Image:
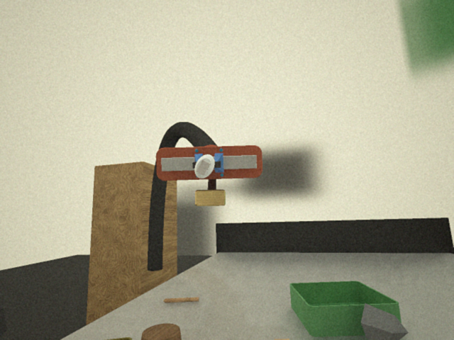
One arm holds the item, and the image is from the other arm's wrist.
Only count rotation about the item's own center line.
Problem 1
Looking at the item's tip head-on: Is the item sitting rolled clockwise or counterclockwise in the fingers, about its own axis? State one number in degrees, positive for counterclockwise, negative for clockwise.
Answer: -30.3
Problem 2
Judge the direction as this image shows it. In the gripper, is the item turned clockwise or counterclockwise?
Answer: clockwise
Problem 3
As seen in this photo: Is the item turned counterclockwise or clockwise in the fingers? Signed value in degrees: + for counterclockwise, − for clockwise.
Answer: -30.3
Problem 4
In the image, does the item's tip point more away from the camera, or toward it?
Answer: toward
